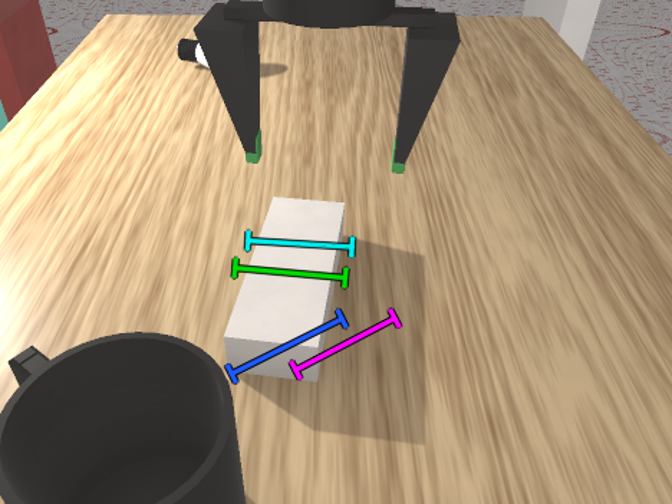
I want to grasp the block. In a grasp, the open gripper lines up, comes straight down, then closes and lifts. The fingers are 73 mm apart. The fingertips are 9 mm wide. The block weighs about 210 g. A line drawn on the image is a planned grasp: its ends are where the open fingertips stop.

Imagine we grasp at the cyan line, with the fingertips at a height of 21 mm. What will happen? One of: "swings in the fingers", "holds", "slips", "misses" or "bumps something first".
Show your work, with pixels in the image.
Open fingertips: (248, 240) and (351, 246)
Way in: clear.
The fingers overlap it by 9 mm from their tips.
Width at the pads: 53 mm
Once gripped, the pads press on it head-on.
Weight: about 210 g
Center of mass: (292, 277), 30 mm horizontally from the middle of where it's gripped
The pads can hold that.
Answer: holds
